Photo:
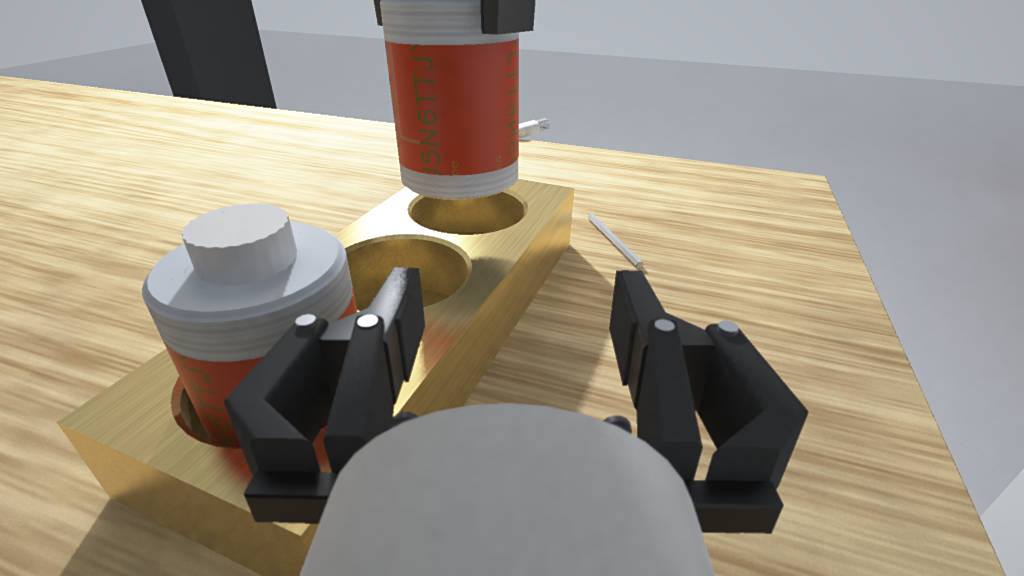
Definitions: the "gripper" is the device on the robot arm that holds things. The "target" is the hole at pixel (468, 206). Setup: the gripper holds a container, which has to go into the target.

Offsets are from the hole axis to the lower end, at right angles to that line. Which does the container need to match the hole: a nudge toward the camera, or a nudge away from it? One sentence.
It needs a nudge away from the camera.
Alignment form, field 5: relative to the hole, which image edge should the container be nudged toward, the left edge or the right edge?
Right edge
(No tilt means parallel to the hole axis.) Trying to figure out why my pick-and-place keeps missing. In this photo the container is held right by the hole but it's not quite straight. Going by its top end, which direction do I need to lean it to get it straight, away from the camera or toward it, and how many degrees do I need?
Toward the camera, 3°
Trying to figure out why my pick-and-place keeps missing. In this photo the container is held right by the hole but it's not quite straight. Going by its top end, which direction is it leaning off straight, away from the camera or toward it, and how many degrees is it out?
Away from the camera, 3°
